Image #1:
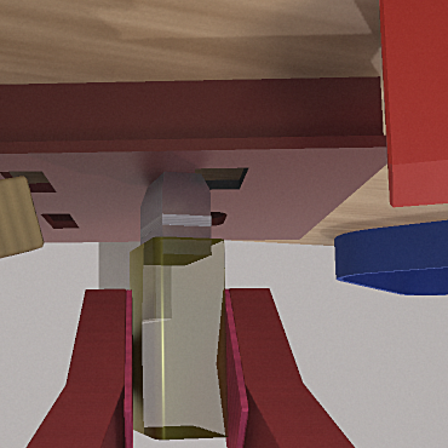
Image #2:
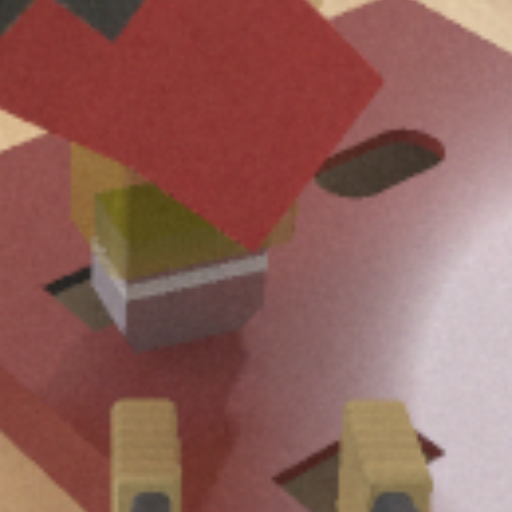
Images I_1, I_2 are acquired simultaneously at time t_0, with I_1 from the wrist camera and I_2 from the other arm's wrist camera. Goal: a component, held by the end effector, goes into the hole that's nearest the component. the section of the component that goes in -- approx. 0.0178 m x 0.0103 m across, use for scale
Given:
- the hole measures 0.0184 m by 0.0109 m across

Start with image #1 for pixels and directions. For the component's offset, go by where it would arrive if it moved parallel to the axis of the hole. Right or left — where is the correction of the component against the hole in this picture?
Right
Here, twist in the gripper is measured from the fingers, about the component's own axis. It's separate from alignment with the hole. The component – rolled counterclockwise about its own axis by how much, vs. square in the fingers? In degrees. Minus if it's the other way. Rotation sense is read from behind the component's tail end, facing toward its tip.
-14
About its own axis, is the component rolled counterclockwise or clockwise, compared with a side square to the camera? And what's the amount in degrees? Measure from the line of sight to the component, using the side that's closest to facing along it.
17° clockwise
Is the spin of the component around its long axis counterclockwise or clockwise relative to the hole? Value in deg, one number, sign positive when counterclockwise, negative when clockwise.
-17
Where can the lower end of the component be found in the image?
(173, 180)
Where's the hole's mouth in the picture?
(218, 179)
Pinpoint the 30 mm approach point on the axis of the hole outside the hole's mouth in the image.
(221, 317)
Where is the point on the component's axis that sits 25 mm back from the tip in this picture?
(174, 295)
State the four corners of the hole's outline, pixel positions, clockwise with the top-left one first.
(195, 168), (248, 167), (239, 189), (192, 190)
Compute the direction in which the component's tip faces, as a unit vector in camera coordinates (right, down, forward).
[-0.01, -0.99, 0.13]
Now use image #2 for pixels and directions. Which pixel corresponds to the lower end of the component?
(175, 321)
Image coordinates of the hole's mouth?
(126, 281)
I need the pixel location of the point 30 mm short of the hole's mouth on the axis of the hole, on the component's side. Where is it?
(133, 72)
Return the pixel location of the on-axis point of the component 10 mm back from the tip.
(179, 255)
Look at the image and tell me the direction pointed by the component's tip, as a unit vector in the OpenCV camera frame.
[-0.02, 0.75, 0.66]
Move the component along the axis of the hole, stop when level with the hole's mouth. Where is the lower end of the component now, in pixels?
(175, 322)
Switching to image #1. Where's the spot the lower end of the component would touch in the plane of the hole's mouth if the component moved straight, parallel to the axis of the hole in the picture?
(173, 180)
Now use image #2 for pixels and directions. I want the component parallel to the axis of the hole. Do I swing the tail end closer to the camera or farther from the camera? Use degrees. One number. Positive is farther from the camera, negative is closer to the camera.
0
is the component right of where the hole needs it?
yes
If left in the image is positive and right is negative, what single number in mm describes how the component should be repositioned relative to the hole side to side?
+6.3 mm
